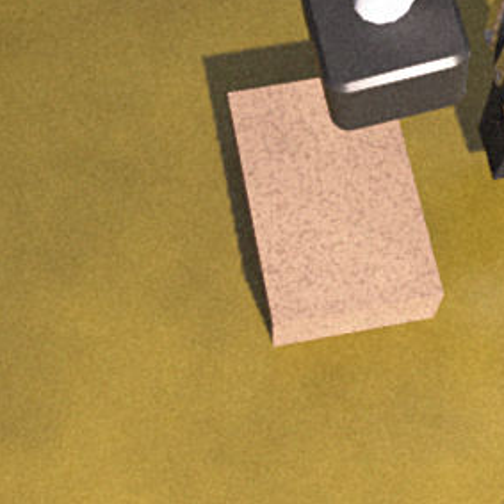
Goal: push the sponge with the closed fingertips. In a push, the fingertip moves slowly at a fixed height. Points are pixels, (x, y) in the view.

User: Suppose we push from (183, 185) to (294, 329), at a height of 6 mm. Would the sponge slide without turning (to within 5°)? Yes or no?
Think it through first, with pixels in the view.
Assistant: In the view, it goes mostly down.
The center of mass is at (330, 204). Projected to the push's height, it's at (329, 212).
The push's line passes left of the center of mass.
Pushing down, left of the center of mass, turns it counterclockwise.
Answer: No
